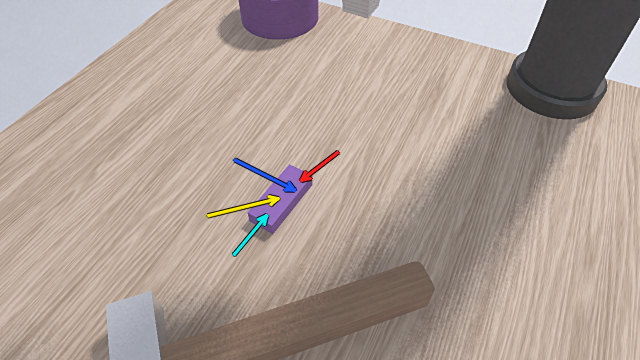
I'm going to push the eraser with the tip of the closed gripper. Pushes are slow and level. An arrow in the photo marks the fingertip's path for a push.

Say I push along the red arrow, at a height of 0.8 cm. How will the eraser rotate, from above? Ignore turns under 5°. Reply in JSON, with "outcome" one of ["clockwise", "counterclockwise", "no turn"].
{"outcome": "no turn"}
